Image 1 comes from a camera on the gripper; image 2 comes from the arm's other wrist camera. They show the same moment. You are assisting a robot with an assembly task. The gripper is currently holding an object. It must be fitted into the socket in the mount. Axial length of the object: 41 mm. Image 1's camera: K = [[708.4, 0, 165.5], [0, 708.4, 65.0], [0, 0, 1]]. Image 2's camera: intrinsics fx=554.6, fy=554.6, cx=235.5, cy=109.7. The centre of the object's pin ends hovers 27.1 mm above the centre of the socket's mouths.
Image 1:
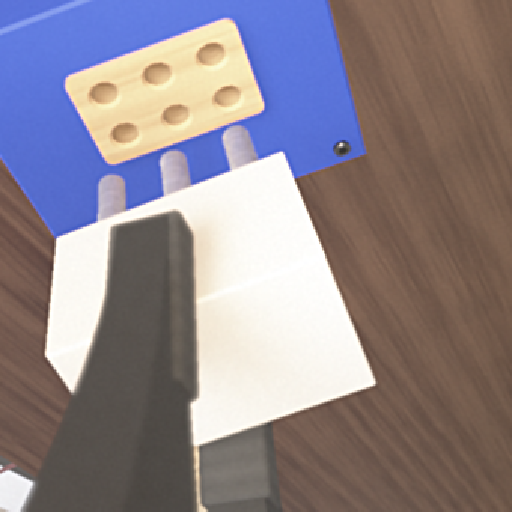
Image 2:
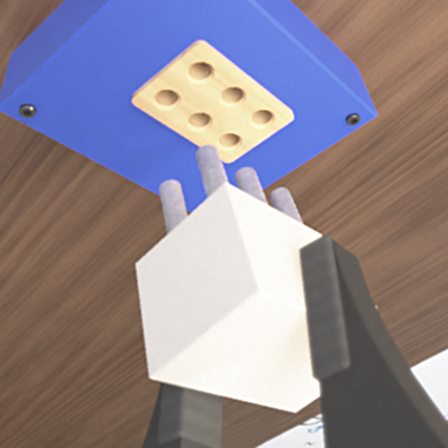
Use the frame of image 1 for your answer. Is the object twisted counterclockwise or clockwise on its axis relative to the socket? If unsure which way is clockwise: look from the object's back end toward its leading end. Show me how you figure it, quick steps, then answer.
Across its leading end, its midline runs from (117,212) to (255,159)
Matched to the socket, that would run from (116,210) to (256,161)
So it's rolled about 2° counterclockwise
Answer: counterclockwise
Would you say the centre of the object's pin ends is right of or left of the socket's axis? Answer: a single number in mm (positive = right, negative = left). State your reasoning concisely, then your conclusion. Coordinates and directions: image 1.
Leading end at (185,186), socket at (167,97)
Gap along the axis ≈ 27.1 mm
Pushed straight in, it lands at (167,97)
Its miss has a component of 0.5 px left
Scale that way ≈ 4.68 px/mm
Offset = 0.5 / 4.68 = 0.1 mm
Answer: -0.1
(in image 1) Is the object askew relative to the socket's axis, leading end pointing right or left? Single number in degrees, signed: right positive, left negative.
+1
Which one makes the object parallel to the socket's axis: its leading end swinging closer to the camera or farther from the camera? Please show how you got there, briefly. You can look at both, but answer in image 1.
Leading end at (185,186)
30 mm back along its center line: (206,309)
If it were straight, that would be at (215,328)
The difference has a component of 18.9 px closer to the camera
At about 4.2 px/mm, that's 18.9 / 4.2 = 4.5 mm
Its back end leans asin(4.5 / 30) = 9° that way, so its leading end points farther from the camera
Answer: closer
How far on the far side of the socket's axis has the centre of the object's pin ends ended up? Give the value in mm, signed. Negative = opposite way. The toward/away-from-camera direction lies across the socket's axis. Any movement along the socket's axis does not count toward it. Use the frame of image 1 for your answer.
+0.1
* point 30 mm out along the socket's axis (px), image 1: (188,197)
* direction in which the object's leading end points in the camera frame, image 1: [-0.08, -0.44, 0.90]
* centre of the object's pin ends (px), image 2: (226,191)
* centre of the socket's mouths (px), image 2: (215,109)
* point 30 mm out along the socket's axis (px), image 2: (228,201)
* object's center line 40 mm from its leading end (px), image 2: (278,356)
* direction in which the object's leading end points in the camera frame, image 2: [-0.24, -0.60, 0.77]
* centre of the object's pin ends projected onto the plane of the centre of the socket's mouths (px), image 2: (215,109)
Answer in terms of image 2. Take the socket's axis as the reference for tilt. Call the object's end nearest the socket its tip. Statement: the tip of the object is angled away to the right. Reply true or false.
false
